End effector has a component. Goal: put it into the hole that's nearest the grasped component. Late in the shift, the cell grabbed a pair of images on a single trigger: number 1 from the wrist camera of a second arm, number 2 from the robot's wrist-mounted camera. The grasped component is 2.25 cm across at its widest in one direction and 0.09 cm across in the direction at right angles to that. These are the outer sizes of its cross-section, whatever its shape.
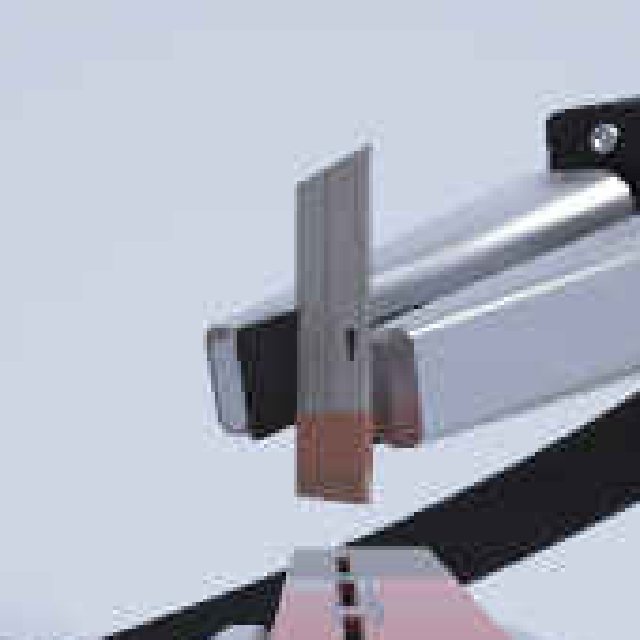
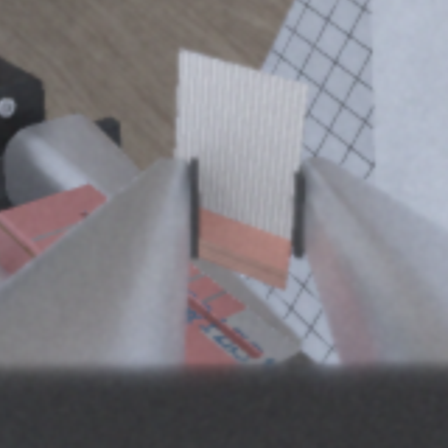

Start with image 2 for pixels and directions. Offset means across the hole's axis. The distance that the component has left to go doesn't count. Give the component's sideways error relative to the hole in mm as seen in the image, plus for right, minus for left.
+1 mm
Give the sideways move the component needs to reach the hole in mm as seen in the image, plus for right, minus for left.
-1 mm
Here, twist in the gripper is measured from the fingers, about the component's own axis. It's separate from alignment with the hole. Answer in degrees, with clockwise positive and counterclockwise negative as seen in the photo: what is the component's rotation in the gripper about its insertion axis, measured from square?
+31°
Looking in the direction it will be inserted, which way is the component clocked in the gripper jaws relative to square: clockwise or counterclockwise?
Clockwise
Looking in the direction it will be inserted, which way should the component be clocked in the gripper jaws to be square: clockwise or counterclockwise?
Counterclockwise
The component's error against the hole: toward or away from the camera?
Away
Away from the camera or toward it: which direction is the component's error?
Away from the camera.
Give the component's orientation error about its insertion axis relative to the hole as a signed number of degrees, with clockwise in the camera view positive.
-20°
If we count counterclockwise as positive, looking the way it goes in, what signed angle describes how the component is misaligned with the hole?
20°
